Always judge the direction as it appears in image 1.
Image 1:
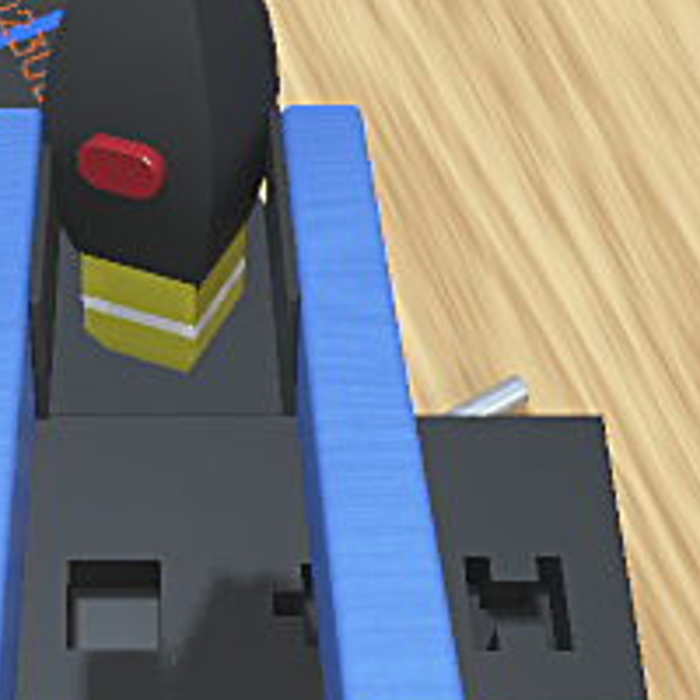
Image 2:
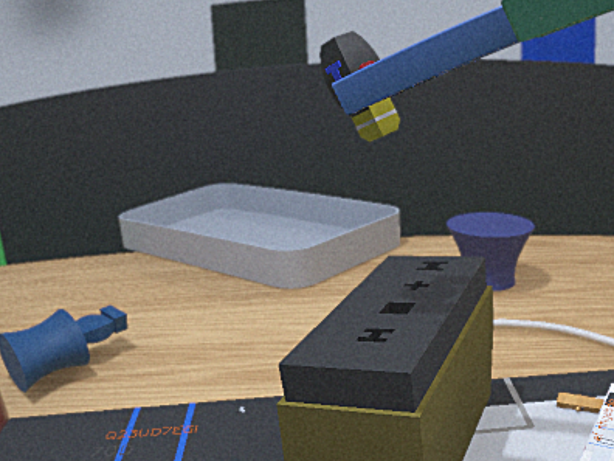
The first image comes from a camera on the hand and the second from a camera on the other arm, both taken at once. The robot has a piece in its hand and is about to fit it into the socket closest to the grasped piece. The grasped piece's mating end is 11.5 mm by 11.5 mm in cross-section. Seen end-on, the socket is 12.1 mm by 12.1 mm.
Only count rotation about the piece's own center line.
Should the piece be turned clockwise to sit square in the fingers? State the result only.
No

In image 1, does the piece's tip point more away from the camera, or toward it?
Away

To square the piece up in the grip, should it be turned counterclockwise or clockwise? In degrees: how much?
Counterclockwise, 26°
